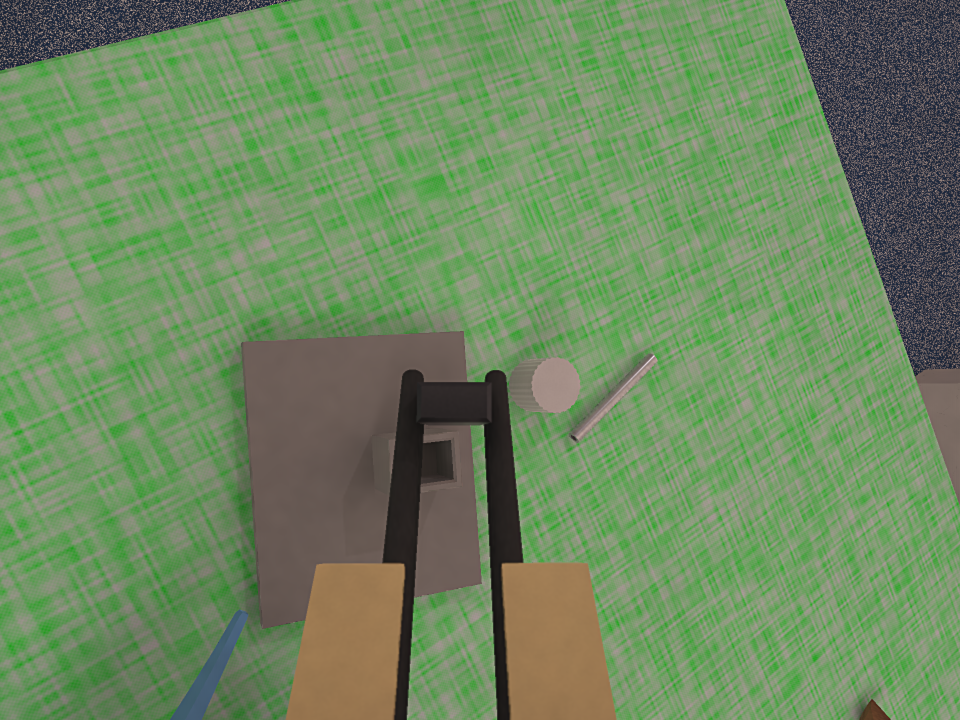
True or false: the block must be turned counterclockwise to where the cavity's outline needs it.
True
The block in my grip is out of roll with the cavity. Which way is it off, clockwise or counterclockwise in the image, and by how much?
Clockwise, by 5°.
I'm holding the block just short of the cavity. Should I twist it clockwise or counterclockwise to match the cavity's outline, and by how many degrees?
Counterclockwise, 5 degrees.
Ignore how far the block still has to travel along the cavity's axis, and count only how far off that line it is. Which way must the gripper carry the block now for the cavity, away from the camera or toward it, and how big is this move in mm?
Away from the camera, 17 mm.
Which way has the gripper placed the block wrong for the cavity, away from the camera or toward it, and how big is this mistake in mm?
Toward the camera, 17 mm.
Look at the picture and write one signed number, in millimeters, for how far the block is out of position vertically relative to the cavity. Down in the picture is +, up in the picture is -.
-19 mm
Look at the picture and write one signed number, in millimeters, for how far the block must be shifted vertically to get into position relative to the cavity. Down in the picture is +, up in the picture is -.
+19 mm
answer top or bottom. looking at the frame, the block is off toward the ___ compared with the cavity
top
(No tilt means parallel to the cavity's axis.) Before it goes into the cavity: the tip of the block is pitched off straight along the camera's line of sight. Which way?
Away from the lens
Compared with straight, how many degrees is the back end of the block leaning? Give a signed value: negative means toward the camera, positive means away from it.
-21°
